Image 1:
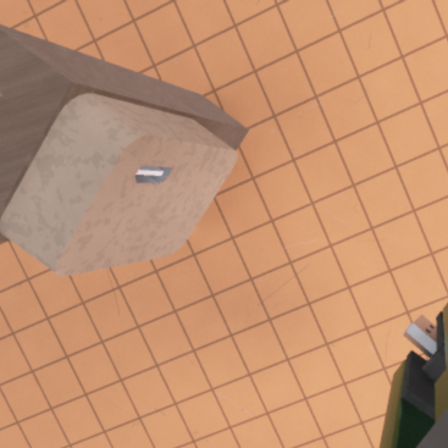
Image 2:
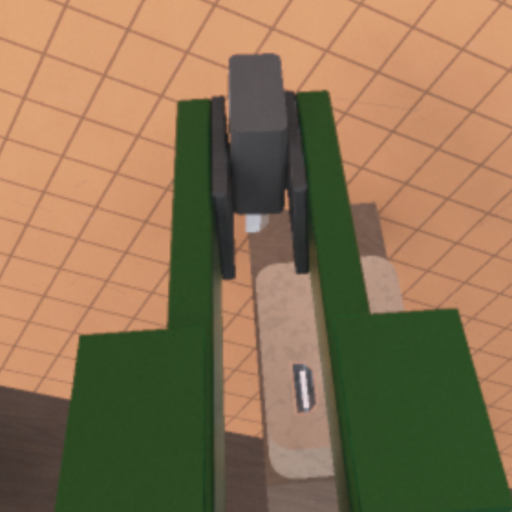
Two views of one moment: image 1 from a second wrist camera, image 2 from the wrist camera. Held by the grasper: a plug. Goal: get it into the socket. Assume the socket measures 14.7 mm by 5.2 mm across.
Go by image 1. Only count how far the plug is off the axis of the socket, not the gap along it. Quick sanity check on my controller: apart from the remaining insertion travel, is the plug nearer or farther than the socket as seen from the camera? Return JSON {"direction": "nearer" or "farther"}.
{"direction": "nearer"}

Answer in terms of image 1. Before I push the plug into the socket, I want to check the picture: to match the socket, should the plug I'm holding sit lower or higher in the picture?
lower

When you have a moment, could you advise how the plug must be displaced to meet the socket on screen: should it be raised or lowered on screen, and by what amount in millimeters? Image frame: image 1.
Lowered, 8.2 mm

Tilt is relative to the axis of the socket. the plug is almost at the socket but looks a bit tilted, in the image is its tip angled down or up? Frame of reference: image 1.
its tip is angled up.

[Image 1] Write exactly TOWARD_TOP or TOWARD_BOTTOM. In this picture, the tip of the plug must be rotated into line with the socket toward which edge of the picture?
TOWARD_BOTTOM

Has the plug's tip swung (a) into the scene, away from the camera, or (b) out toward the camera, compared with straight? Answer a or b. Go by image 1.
a

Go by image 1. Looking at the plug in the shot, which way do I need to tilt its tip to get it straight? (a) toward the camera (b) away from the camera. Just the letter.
a

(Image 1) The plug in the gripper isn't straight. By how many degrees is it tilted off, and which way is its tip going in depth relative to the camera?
3.6°, tip away from the camera
